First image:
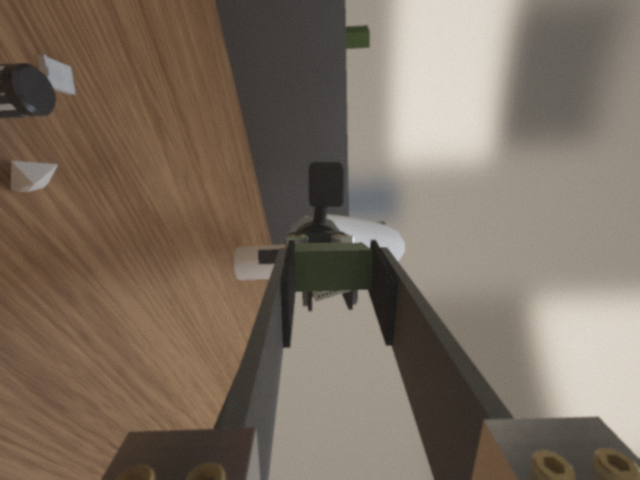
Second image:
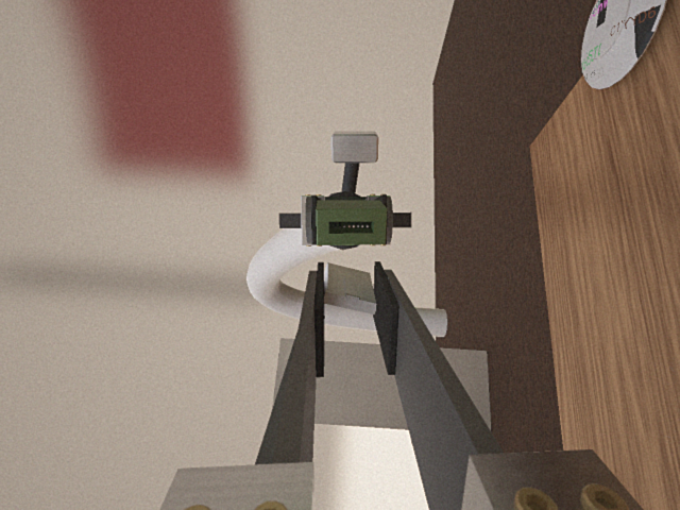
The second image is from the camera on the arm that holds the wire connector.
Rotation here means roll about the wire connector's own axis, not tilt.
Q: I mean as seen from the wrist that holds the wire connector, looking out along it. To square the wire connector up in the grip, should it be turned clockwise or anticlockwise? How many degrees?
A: Anticlockwise, 16.4°
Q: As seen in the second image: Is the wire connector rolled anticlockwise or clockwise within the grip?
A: Clockwise
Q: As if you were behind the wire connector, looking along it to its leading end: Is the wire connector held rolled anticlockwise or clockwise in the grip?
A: Clockwise
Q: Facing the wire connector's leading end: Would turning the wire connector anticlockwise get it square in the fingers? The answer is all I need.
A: No
